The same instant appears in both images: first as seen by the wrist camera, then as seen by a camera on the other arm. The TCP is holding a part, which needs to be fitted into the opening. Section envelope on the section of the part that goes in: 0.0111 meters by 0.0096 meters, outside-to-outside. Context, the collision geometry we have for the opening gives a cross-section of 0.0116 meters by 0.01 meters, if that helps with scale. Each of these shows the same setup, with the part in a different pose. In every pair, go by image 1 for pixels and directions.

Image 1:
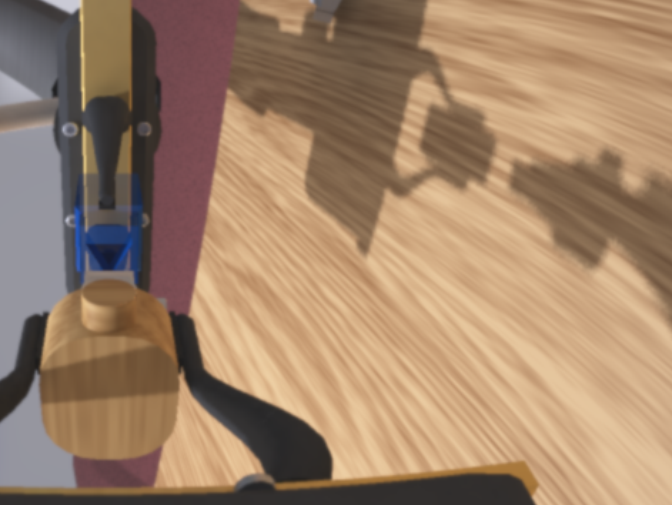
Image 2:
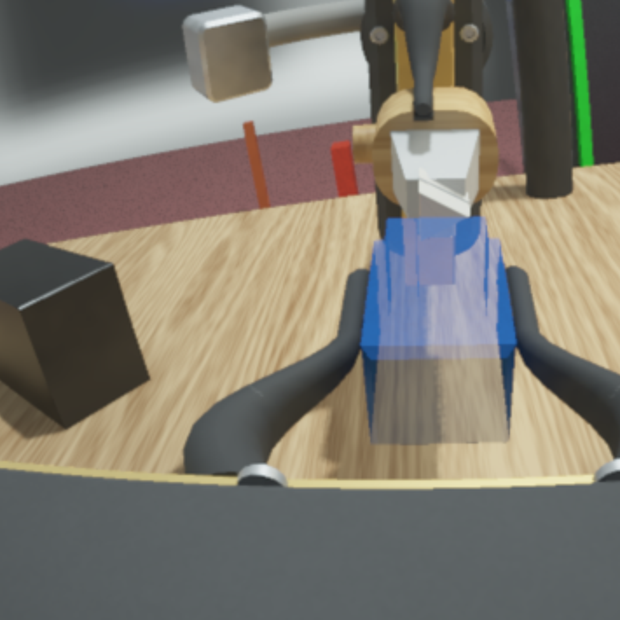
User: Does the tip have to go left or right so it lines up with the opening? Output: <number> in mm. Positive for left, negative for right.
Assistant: 0.0
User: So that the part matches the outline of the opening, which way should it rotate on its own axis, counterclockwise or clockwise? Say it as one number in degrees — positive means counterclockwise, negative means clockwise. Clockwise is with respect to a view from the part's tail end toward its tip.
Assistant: 0.0

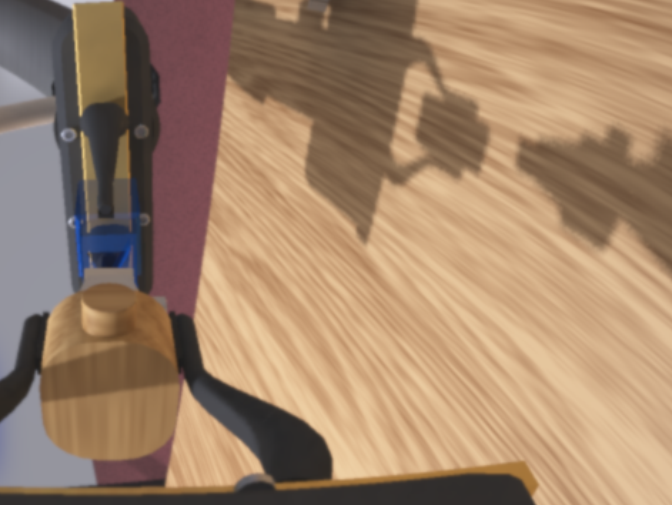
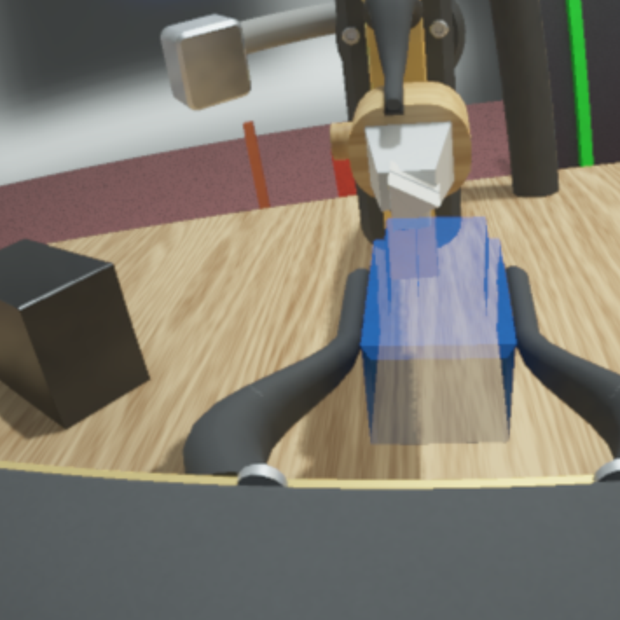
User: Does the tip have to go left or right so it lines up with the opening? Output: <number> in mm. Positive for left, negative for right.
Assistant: 0.0
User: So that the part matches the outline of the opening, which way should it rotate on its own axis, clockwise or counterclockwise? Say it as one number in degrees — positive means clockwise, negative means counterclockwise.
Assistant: -2.3

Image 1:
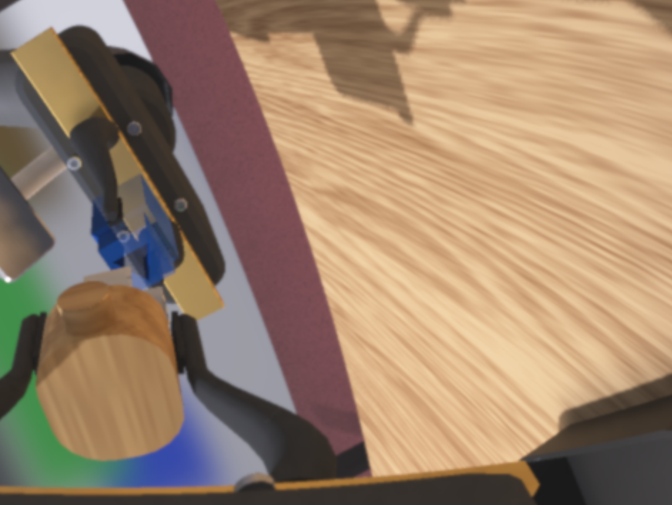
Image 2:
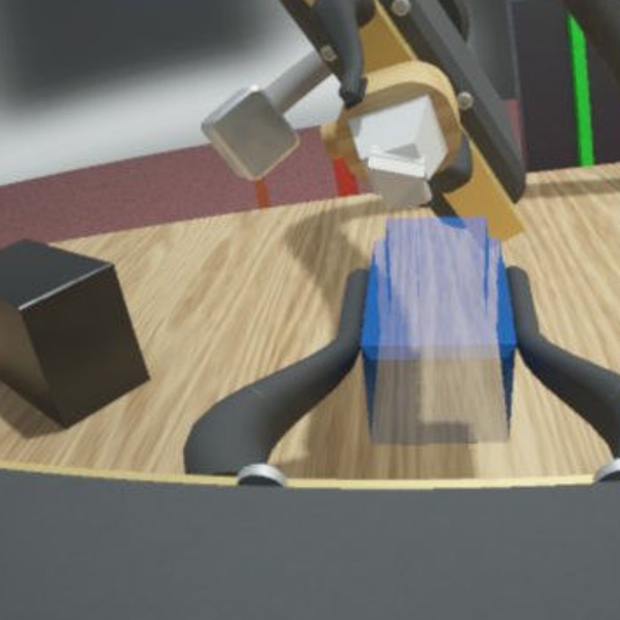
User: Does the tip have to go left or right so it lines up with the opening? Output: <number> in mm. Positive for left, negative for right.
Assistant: -6.9
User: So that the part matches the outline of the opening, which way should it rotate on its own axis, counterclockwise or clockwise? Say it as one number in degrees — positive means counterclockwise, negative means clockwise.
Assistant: 16.9
